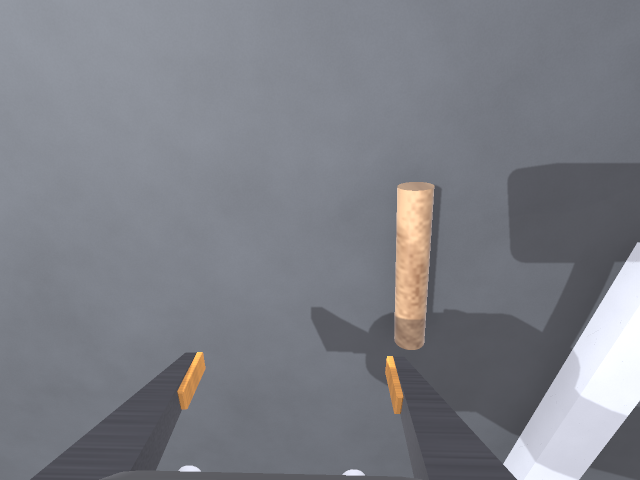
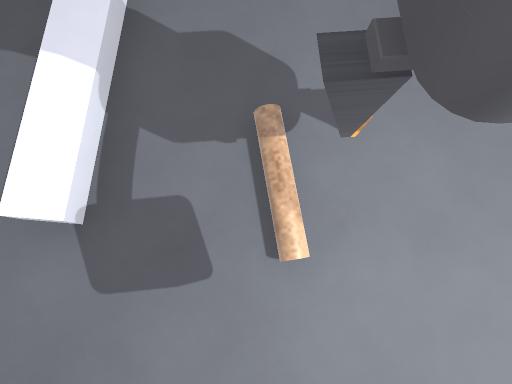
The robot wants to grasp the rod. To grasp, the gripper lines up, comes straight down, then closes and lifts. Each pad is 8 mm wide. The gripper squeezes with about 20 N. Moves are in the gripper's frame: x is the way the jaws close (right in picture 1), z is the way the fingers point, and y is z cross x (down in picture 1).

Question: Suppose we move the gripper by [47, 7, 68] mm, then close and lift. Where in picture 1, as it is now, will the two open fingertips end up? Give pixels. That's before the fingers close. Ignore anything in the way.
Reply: [328, 284] and [447, 286]

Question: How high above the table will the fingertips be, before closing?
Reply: 6 mm

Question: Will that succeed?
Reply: Yes.
